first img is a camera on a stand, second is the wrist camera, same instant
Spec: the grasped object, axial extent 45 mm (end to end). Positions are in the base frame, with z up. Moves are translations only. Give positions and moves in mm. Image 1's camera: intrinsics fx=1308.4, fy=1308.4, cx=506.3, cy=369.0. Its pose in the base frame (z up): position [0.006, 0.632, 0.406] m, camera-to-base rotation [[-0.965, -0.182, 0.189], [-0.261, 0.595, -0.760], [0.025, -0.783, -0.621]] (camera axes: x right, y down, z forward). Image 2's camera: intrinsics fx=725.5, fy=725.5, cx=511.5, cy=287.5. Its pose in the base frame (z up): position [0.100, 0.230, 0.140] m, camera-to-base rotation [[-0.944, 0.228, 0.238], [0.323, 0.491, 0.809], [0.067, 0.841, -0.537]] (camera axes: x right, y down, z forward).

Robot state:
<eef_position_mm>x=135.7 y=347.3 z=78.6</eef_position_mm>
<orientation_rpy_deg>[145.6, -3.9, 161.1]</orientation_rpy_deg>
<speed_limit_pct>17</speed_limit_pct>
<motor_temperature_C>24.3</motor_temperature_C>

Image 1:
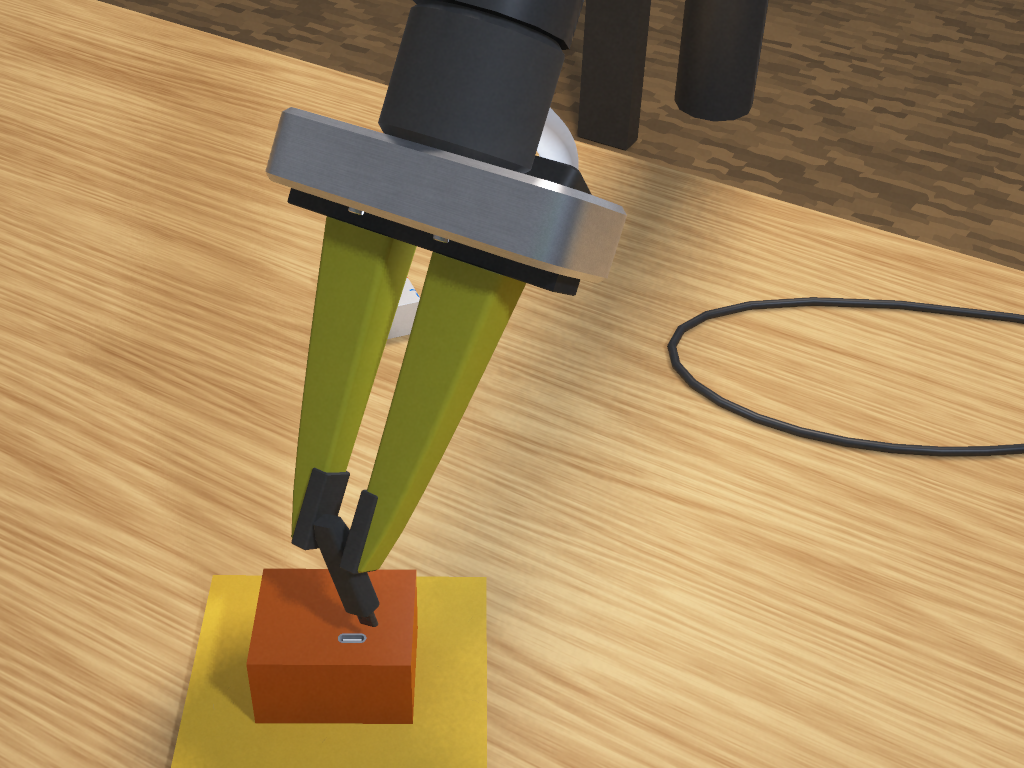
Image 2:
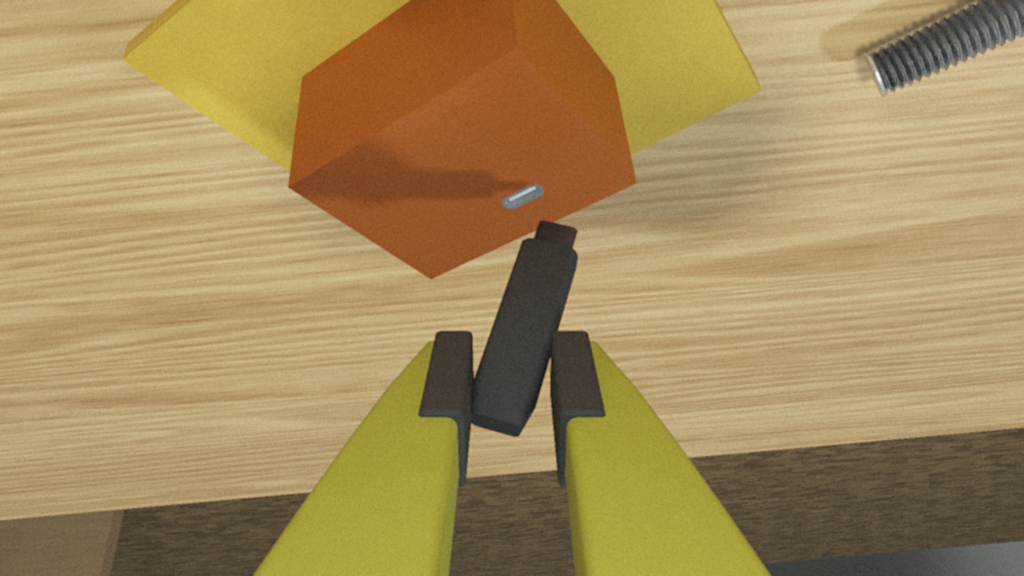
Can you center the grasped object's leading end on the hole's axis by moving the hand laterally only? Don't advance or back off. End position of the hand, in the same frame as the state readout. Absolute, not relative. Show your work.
Now at x=135.7 y=347.3 z=78.6
Move by x=7.0 y=-0.1 z=0.0
x: 135.7 + 7.0 = 142.7
y: 347.3 - 0.1 = 347.2
z: 78.6 + 0.0 = 78.6
Answer: x=142.7 y=347.2 z=78.6

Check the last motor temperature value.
24.3 C

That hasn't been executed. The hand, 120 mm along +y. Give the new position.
x=135.7 y=467.3 z=78.6
